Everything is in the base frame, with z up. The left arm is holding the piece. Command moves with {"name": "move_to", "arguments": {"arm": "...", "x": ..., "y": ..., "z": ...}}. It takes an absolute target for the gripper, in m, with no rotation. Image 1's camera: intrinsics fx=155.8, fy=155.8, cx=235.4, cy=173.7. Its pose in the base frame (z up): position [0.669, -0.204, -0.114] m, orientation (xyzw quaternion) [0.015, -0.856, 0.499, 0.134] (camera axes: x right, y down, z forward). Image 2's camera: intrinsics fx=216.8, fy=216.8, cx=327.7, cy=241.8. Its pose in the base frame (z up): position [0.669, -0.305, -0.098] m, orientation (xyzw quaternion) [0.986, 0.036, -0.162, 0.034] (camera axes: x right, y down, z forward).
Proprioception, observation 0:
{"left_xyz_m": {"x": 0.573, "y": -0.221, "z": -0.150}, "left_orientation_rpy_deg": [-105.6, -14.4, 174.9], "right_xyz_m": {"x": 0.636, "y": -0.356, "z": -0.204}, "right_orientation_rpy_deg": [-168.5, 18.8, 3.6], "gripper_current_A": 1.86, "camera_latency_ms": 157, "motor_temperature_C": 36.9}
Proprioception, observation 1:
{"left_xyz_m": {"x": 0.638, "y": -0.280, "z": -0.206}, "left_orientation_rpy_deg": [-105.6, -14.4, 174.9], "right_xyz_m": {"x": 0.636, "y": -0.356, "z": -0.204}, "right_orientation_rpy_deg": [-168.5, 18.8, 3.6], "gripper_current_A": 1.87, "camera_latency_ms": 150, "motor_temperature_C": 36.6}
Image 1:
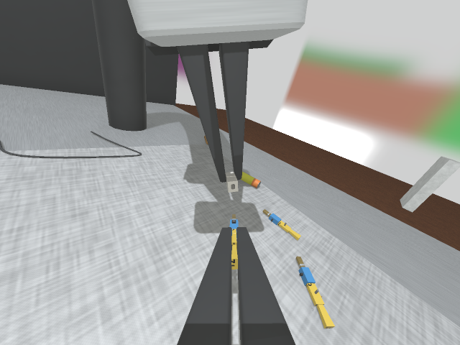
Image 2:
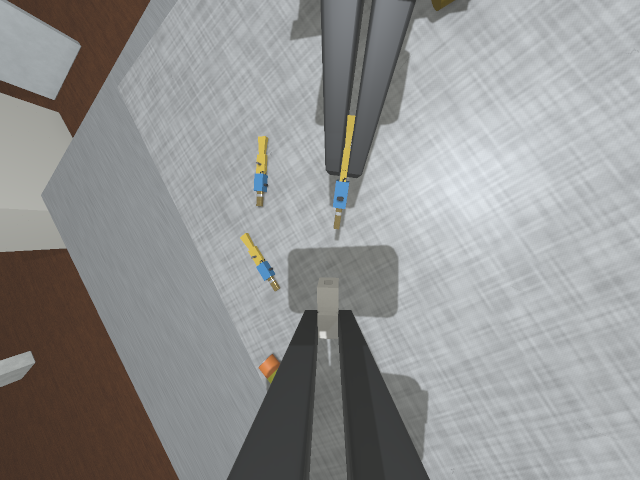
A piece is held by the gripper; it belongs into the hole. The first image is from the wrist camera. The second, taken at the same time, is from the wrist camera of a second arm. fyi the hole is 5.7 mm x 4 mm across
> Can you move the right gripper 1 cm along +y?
{"name": "move_to", "arguments": {"arm": "right", "x": 0.636, "y": -0.346, "z": -0.204}}
